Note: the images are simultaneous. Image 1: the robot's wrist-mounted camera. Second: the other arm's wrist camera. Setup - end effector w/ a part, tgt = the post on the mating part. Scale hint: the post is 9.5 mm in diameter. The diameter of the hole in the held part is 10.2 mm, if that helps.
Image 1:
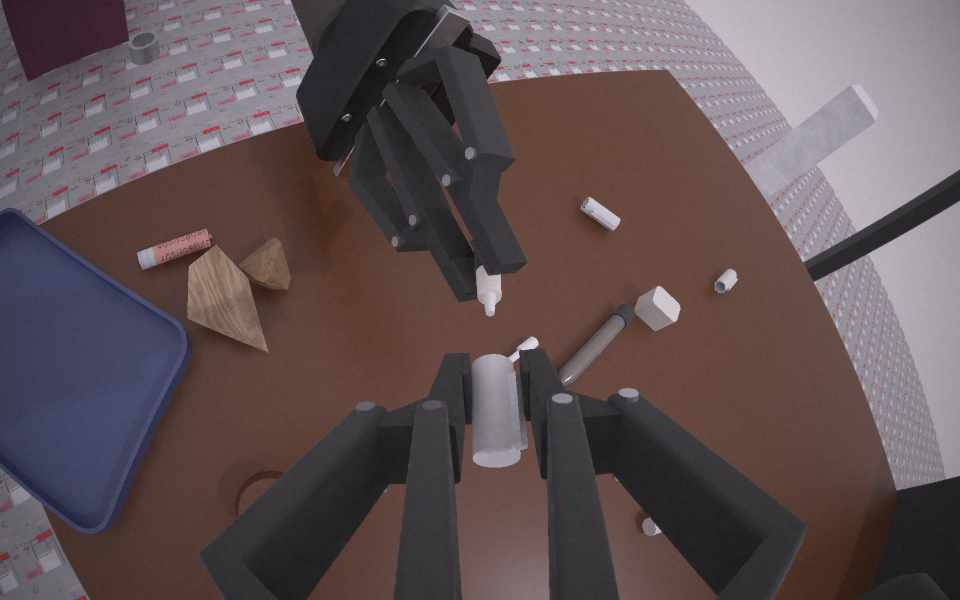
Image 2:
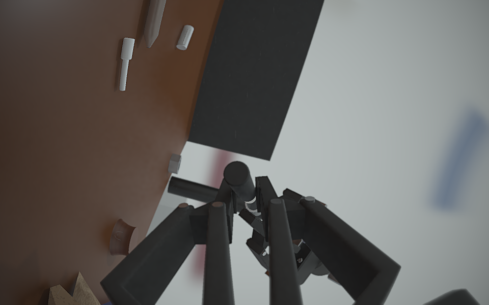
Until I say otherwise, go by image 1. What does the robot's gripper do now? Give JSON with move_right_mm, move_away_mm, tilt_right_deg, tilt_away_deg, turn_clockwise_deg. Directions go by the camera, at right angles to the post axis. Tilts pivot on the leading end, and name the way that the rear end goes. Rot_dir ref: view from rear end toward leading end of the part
{"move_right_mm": 0.0, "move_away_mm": 0.0, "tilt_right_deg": 0, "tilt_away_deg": 0, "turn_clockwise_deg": 0}

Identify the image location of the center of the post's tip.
[490, 313]

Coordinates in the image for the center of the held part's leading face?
[492, 366]

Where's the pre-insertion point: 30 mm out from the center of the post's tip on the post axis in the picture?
[493, 385]

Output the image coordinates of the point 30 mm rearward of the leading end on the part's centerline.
[496, 453]

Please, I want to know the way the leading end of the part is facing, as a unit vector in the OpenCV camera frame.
[-0.02, -0.70, 0.71]

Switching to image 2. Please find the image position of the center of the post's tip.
[250, 198]

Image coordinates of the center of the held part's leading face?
[253, 203]

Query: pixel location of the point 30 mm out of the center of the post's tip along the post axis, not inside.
[254, 205]

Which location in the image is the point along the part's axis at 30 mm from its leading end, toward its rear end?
[256, 208]

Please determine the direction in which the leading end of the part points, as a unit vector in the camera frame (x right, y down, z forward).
[-0.12, -0.36, -0.93]

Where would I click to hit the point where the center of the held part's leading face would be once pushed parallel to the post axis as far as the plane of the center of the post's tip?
[250, 198]

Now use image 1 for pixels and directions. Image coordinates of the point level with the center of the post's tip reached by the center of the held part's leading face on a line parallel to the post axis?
[490, 313]
